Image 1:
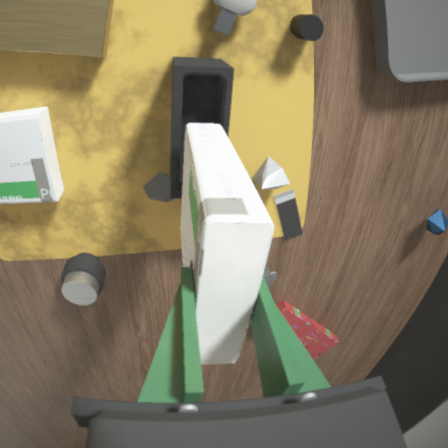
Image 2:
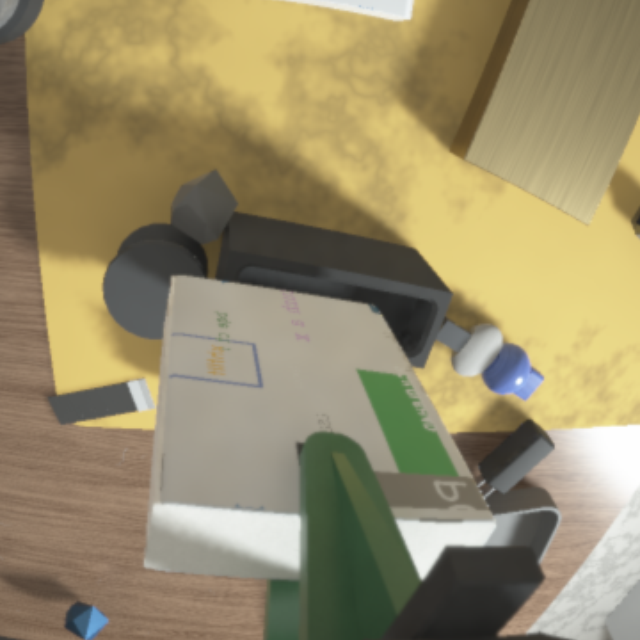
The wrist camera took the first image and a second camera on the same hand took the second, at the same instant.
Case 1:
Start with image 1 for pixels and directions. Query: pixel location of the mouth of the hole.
(200, 137)
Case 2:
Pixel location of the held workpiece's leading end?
(200, 181)
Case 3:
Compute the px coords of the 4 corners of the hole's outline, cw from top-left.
(183, 75), (224, 76), (214, 192), (178, 191)
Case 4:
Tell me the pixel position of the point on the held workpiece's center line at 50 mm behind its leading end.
(208, 223)
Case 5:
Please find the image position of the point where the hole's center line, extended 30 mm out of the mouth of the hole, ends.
(205, 155)
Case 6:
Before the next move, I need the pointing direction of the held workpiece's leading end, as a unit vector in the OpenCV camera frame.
[0.01, -0.46, 0.89]
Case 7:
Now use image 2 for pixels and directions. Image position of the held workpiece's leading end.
(273, 317)
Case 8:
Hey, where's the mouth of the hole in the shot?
(335, 313)
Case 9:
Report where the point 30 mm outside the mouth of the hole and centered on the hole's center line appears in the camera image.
(350, 351)
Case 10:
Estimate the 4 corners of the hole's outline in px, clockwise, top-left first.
(242, 266), (436, 303), (416, 355), (229, 324)
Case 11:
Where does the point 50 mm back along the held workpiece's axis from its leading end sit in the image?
(293, 394)
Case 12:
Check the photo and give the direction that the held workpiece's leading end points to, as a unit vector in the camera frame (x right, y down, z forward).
[-0.03, -0.50, 0.87]
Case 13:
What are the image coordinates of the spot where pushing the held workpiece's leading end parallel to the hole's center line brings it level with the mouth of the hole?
(271, 303)
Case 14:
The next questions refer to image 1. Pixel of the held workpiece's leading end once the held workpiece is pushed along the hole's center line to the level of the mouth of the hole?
(198, 173)
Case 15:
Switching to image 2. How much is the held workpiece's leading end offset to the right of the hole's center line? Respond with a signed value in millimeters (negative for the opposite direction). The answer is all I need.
-23.8
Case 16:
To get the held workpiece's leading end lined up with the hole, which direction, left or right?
right
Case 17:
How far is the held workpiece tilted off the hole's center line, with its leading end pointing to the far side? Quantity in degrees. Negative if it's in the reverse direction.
-1
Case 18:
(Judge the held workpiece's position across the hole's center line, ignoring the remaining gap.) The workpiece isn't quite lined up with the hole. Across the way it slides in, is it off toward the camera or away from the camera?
toward
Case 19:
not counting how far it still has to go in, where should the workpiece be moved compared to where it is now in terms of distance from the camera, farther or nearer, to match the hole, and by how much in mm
farther, 12.4 mm
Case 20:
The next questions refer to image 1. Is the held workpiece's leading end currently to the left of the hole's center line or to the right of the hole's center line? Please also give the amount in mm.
left, 6.8 mm
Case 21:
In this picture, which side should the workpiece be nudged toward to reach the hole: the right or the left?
It should be nudged toward the right.
